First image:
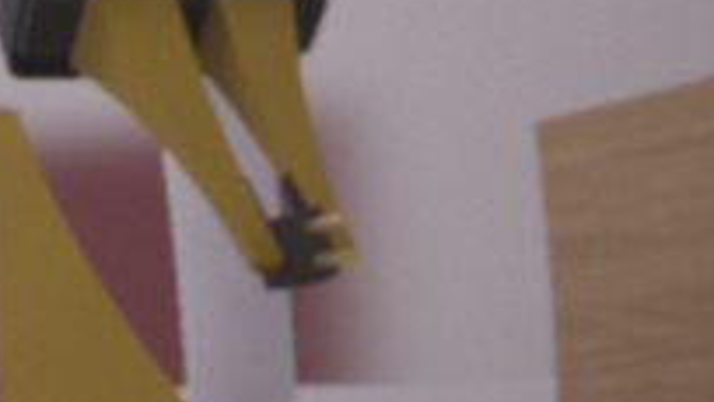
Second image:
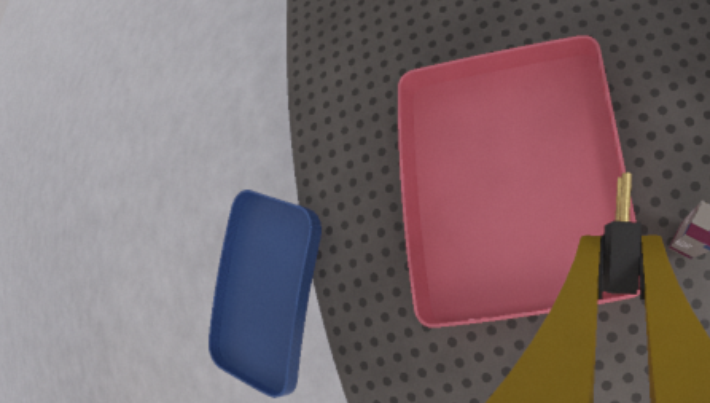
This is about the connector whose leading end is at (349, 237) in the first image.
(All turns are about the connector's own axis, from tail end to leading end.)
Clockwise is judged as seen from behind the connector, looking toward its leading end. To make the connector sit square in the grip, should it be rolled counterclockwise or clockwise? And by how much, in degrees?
10.7° counterclockwise
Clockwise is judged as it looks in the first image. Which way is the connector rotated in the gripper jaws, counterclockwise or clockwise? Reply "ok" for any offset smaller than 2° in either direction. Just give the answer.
counterclockwise
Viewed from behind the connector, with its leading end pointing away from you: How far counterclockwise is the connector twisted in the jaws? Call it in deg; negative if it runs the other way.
-10.7
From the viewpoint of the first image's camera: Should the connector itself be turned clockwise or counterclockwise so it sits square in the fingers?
clockwise
